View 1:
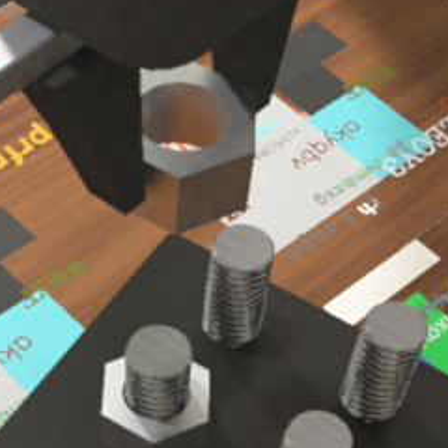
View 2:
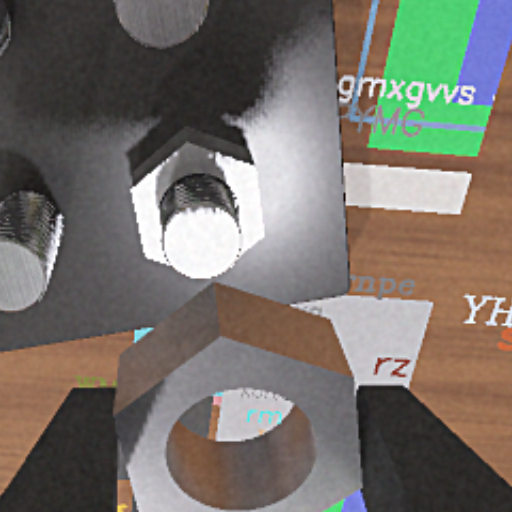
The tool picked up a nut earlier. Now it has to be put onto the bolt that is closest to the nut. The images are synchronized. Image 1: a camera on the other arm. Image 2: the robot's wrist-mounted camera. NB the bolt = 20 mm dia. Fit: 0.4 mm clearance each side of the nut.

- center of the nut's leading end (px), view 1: [177, 175]
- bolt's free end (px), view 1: [159, 350]
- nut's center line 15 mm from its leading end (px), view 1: [181, 123]
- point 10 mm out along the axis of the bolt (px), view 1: [160, 328]
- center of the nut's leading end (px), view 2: [231, 387]
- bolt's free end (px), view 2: [202, 242]
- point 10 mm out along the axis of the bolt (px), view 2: [203, 259]
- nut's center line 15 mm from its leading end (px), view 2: [239, 444]
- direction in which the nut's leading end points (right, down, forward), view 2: [0.02, -0.52, 0.85]
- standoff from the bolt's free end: 69.5 mm
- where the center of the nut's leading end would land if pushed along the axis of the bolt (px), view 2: [209, 229]
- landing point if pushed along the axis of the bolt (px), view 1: [163, 360]
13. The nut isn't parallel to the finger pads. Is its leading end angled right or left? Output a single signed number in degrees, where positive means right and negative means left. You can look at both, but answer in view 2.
2
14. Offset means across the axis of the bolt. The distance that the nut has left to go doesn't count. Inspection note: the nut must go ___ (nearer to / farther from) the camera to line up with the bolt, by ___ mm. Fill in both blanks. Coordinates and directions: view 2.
Farther from, 3.0 mm
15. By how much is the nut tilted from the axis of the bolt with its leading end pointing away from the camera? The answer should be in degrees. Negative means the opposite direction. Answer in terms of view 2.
0
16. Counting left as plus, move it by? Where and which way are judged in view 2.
2.2 mm
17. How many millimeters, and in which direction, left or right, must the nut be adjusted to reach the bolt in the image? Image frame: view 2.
2.2 mm, left
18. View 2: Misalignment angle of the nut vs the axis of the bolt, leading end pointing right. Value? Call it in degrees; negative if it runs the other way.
0
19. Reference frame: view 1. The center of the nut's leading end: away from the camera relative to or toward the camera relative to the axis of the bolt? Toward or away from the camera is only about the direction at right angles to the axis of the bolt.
toward
